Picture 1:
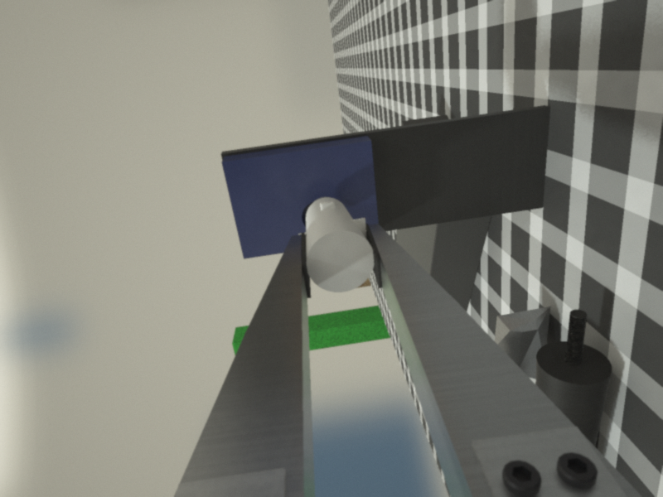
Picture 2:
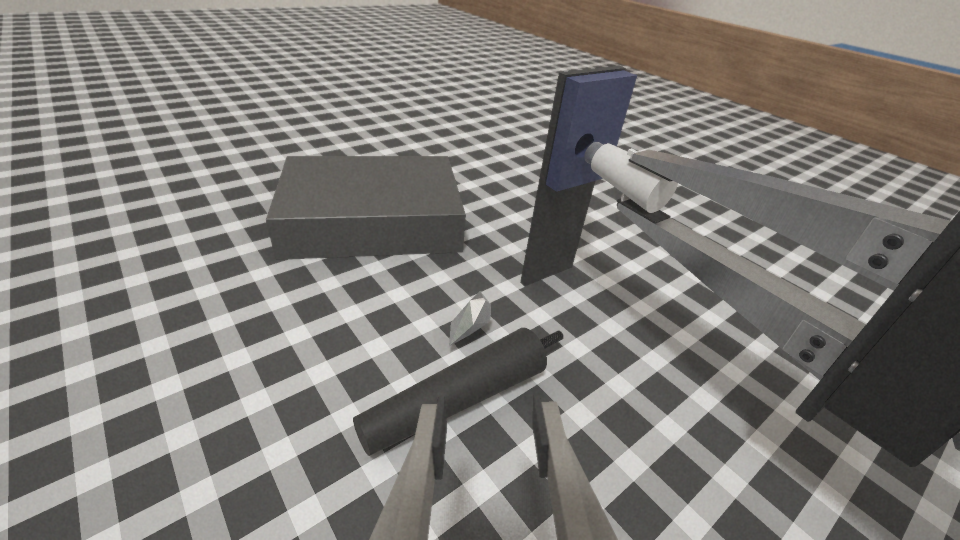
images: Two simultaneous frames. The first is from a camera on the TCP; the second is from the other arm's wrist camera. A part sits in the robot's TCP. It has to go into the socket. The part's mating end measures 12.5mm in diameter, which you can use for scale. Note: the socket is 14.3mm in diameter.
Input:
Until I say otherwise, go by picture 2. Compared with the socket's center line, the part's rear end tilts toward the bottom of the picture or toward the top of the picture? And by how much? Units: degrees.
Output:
down, 2°
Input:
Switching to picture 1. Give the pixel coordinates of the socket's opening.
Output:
(318, 216)
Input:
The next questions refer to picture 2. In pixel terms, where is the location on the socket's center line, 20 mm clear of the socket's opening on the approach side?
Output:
(610, 159)
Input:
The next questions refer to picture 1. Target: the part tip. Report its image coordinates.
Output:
(324, 210)
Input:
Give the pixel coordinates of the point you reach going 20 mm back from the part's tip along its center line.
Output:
(330, 228)
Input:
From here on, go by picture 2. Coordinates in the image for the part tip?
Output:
(592, 152)
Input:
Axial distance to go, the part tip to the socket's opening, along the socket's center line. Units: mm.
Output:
3.5 mm
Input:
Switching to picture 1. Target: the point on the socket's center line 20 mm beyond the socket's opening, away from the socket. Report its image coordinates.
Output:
(321, 234)
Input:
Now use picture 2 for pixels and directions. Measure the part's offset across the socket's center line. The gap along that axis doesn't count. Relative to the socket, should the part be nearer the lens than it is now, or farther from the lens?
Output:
Nearer
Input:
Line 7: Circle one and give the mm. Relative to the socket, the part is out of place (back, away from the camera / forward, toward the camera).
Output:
Back, away from the camera, 4.6 mm
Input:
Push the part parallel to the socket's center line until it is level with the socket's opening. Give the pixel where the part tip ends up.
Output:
(587, 149)
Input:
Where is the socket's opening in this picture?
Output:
(584, 145)
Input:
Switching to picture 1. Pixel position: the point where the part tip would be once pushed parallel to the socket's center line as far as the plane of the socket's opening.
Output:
(324, 207)
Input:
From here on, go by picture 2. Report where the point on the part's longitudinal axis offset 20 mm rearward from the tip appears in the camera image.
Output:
(618, 167)
